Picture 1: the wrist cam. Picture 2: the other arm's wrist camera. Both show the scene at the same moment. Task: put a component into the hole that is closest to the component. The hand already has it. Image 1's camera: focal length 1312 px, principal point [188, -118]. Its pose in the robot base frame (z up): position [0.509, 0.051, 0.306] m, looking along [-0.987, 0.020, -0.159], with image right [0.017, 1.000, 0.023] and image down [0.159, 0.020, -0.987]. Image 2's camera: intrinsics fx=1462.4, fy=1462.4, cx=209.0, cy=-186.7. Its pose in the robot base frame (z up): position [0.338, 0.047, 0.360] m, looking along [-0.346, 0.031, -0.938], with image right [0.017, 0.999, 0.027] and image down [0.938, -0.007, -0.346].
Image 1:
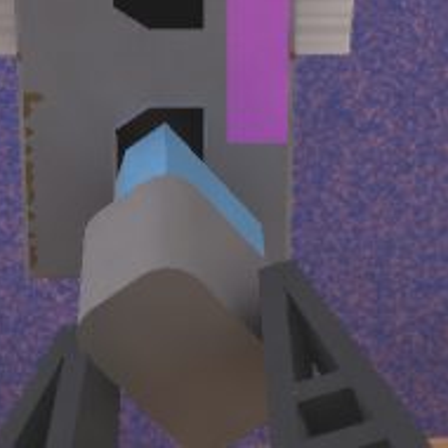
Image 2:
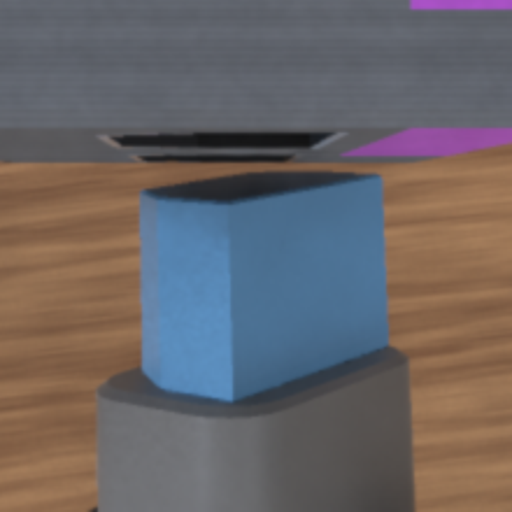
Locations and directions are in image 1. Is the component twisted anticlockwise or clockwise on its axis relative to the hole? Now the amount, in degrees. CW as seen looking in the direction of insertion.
Anticlockwise, 39°
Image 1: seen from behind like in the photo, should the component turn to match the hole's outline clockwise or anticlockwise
clockwise
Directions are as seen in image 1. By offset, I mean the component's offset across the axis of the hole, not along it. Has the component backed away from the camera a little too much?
Yes
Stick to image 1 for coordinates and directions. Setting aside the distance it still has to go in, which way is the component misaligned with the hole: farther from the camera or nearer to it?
Farther
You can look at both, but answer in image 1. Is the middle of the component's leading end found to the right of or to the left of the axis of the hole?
Right
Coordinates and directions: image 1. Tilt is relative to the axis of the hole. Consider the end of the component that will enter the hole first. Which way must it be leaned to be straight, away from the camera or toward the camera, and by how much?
Away from the camera, 7°
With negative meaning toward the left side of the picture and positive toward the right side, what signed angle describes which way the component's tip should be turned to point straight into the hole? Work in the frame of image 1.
+2°
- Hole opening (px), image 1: [160, 179]
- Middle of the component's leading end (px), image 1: [181, 195]
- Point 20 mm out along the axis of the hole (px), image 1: [157, 249]
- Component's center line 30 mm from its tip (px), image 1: [186, 333]
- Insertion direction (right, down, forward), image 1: [0.00, -0.25, 0.97]
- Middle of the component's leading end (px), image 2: [252, 183]
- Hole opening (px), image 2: [215, 158]
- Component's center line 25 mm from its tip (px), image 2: [261, 486]
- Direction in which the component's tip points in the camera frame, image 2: [-0.02, -0.99, 0.14]
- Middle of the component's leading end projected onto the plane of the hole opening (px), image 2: [252, 158]
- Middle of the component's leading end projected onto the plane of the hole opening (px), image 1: [181, 188]
